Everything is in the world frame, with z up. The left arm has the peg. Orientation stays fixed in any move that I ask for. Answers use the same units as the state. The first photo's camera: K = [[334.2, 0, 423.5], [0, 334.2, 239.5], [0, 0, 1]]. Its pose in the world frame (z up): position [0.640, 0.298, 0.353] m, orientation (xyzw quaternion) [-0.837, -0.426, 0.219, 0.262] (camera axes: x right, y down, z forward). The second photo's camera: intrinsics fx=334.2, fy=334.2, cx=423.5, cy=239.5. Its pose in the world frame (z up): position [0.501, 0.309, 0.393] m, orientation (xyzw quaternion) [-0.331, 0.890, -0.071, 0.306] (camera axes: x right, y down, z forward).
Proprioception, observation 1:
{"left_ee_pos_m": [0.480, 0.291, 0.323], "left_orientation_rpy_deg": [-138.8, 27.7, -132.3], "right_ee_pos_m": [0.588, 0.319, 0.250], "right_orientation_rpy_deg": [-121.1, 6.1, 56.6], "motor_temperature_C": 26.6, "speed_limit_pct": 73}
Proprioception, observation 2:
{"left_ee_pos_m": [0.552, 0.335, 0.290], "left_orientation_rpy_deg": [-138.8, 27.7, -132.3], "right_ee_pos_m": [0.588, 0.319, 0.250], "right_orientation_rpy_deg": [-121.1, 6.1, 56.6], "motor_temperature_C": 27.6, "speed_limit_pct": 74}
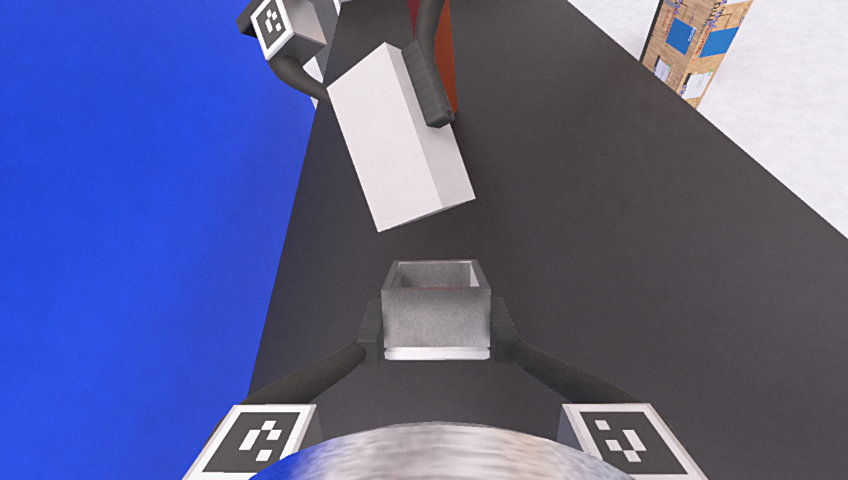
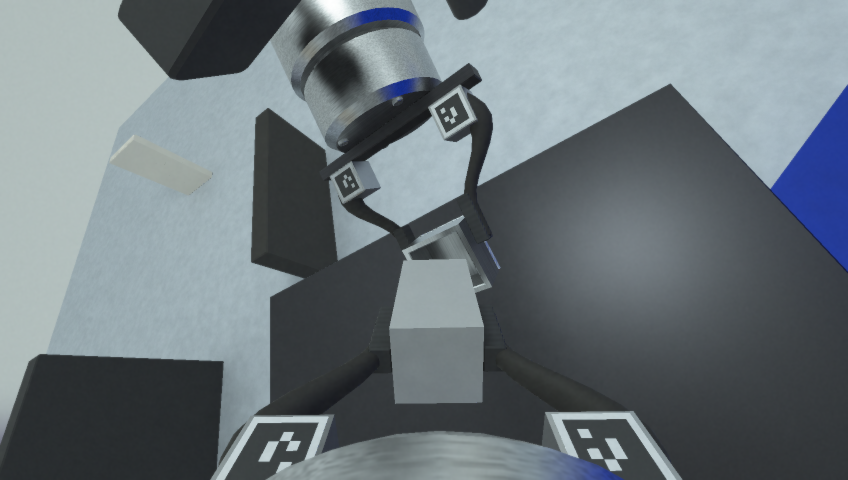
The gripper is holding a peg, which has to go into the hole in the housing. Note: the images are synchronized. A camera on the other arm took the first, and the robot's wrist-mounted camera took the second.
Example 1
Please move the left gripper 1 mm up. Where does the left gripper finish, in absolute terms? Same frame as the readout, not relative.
[0.552, 0.335, 0.291]
